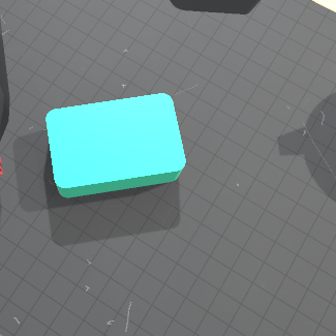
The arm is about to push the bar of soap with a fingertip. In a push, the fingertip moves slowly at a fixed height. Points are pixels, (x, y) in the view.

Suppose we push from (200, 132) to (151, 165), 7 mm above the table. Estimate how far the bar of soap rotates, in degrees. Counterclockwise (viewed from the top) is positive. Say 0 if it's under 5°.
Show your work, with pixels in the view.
In the view, it goes mostly left.
The center of mass is at (114, 146).
The push's line passes below the center of mass.
Pushing left, below the center of mass, turns it clockwise.
Answer: -10
